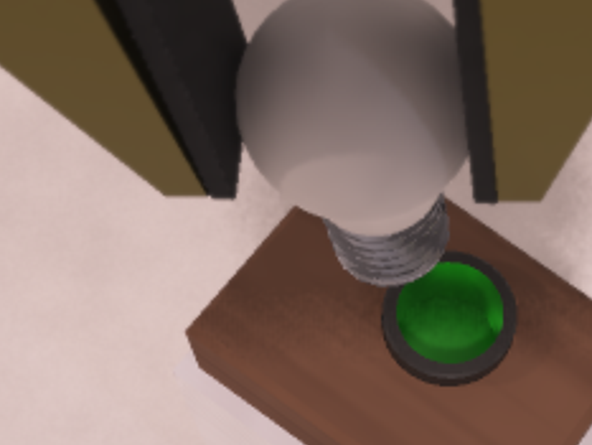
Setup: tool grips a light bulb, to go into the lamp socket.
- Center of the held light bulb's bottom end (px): (390, 235)
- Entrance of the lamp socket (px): (450, 312)
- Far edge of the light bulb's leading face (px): (396, 184)
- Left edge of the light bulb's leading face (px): (333, 232)
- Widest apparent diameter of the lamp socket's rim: 107 px
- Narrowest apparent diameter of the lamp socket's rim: 100 px
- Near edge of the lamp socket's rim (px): (445, 363)
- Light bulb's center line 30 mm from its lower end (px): (351, 68)
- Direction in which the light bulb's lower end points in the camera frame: [-0.01, 0.40, 0.91]
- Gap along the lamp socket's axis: 29.6 mm
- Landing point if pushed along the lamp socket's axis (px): (387, 330)
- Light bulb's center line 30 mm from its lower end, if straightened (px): (396, 89)

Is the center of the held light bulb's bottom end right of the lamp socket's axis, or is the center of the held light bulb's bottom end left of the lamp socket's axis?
Left

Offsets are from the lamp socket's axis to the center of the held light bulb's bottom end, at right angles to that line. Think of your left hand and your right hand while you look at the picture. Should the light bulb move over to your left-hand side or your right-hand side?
It should move over to the right-hand side.

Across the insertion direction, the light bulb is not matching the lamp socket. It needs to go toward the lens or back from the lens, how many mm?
Back from the lens, 3.1 mm.

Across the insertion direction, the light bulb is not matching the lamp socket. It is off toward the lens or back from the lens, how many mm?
Toward the lens, 3.1 mm.

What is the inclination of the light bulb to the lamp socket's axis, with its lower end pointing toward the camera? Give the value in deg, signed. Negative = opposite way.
3

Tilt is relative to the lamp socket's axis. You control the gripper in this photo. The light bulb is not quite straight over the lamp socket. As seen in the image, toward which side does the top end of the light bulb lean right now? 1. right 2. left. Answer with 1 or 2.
2

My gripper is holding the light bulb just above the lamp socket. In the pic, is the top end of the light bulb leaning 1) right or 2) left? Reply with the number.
2
